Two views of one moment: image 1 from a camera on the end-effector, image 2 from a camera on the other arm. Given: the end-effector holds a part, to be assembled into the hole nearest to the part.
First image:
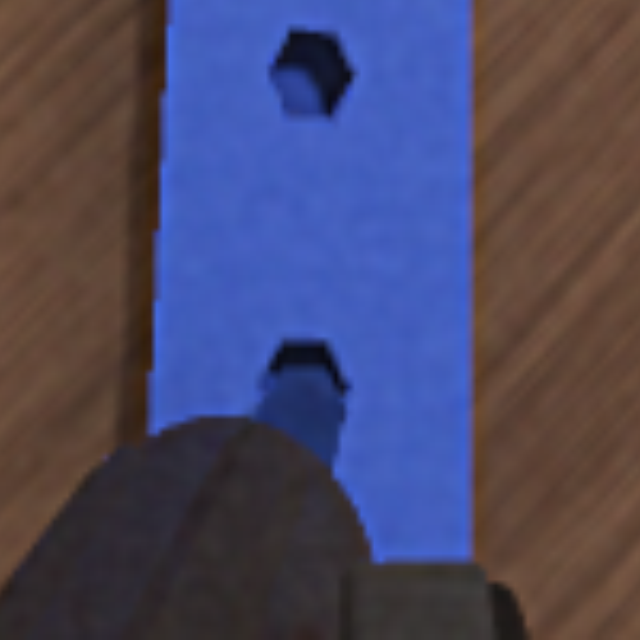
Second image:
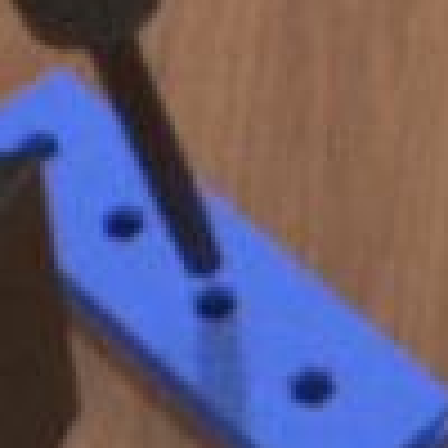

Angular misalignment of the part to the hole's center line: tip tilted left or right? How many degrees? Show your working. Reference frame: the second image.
Tip at [204, 264]
50 mm back along its center line: [121, 66]
If it were straight, that would be at [166, 58]
The difference has a component of 46.2 px left
At about 6.97 px/mm, that's 46.2 / 6.97 = 6.6 mm
Its rear end leans asin(6.6 / 50) = 8° that way, so its tip points right
=> 8 degrees right
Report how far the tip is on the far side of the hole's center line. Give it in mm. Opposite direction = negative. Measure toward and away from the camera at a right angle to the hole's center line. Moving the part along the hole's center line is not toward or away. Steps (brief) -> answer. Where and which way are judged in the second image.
The second image: tip at [204, 264], hole at [214, 302]
The first image: tip at [305, 410], hole at [302, 390]
Let g be the gap along the axis, d the offset away from the second image's camera, and s the offset to the right in the second image
s ≈ -0.5 mm
In the second image it looks 6.6 mm out along the axis: 0.6 g + 0.8 d = 6.6
In the first image it looks 1.4 mm out along the axis: 0.23 g - 0.75 d + 0.62 s = 1.4
Solving: g = 10.0 mm, d = 0.8 mm
=> 0.8
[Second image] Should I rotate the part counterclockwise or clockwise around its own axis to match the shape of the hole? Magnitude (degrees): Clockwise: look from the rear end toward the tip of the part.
3 degrees clockwise
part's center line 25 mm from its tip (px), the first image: [279, 473]
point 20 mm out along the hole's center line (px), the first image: [308, 458]
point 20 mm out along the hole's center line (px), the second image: [201, 230]
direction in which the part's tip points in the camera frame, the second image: [0.05, 0.58, 0.81]
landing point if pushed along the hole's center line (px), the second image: [211, 299]
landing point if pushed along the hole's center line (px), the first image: [302, 378]
